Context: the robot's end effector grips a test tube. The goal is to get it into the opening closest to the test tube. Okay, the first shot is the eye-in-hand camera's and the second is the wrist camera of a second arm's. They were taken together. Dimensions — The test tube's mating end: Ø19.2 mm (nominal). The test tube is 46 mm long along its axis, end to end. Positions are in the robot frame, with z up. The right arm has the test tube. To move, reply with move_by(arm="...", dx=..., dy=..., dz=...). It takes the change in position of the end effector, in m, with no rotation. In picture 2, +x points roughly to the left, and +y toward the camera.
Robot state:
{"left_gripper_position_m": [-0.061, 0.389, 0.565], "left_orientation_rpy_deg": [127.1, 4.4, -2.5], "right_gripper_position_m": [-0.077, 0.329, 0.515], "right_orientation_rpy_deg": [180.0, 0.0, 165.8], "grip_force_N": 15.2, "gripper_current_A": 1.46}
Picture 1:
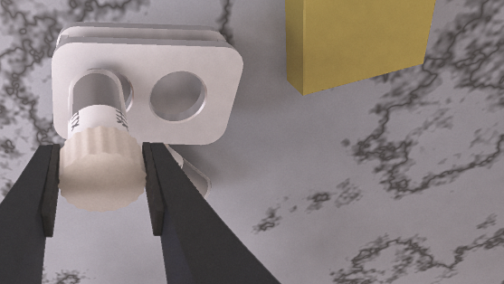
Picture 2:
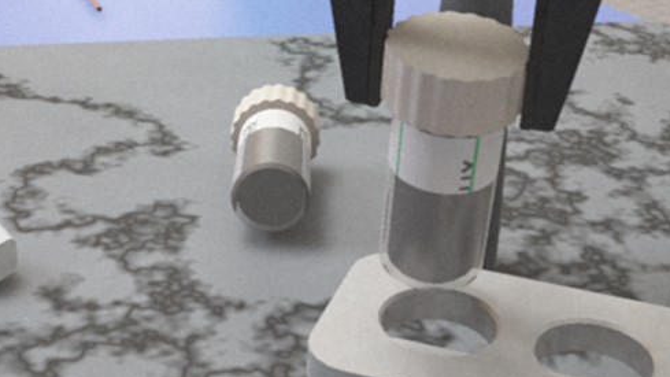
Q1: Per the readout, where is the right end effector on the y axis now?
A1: 0.329
